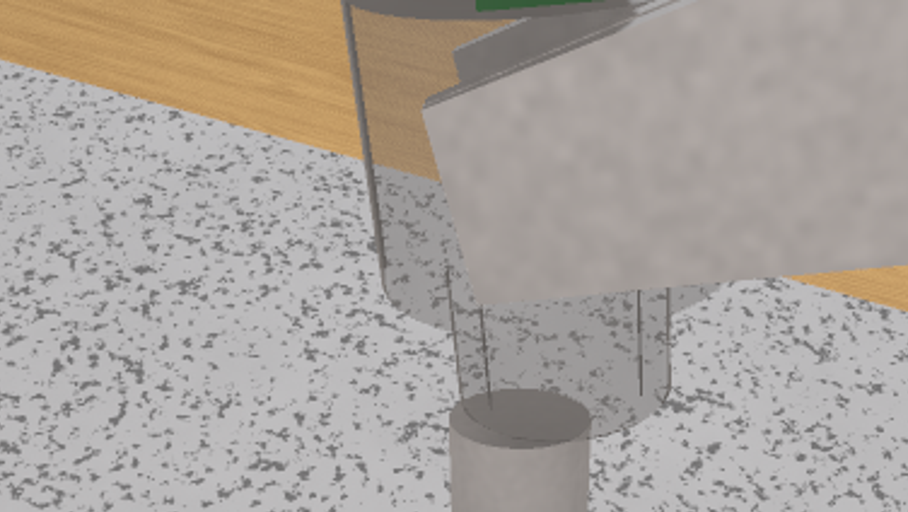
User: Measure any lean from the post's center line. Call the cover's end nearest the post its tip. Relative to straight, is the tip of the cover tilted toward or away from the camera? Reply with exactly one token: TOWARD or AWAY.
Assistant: AWAY
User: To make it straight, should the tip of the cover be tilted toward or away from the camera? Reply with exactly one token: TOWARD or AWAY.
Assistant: TOWARD
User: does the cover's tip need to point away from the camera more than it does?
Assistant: no
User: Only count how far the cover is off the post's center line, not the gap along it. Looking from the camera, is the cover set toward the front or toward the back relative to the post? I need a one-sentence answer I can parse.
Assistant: It is set toward the front.
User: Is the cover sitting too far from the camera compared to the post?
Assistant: No
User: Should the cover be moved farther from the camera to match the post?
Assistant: Yes
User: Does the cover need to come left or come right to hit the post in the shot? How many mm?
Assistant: Left, 2.9 mm
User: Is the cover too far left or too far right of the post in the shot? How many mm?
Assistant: Right, 2.9 mm
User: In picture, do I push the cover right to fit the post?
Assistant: No
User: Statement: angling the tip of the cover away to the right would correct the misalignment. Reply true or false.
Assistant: false
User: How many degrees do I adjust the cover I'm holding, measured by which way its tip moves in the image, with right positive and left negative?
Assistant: -5°
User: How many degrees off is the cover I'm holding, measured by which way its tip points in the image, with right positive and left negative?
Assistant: 5°
